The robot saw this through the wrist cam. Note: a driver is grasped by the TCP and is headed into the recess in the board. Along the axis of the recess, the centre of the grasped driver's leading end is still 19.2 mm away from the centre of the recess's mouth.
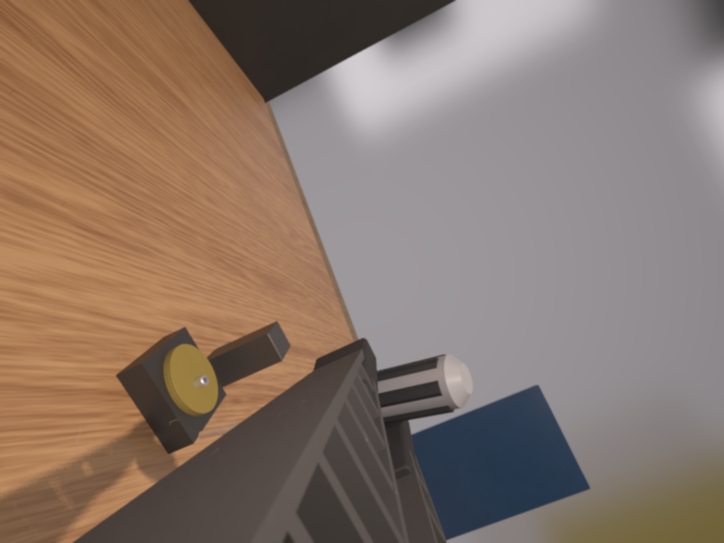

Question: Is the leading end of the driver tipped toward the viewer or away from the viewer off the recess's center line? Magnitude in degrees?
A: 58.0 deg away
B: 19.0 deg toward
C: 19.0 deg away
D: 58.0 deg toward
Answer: C
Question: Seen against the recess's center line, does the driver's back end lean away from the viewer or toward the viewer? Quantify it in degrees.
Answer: Toward, 19.0 deg
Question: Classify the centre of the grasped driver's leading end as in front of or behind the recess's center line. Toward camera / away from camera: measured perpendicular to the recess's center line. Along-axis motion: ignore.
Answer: In front
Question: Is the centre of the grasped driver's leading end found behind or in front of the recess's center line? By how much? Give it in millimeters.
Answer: In front, 47.0 mm
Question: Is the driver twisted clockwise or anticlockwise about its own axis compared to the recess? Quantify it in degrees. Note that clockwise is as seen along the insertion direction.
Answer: Hard to tell from this view: somewhere between 18.0 deg clockwise and 38.0 deg anticlockwise. A closer look or another angle would help.
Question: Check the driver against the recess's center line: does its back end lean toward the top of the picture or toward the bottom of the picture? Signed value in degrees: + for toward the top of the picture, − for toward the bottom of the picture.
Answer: -6.1
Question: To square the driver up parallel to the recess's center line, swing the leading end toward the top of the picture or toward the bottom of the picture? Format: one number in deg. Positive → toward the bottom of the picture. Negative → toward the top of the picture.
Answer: 6.1
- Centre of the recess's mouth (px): (205, 379)
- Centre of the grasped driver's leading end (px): (201, 435)
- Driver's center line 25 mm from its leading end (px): (249, 424)
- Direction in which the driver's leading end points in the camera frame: [-0.83, 0.31, 0.46]
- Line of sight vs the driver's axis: 38.4 deg
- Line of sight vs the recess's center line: 58.8 deg
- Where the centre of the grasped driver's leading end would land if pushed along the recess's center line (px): (157, 453)
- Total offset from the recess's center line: 51.2 mm
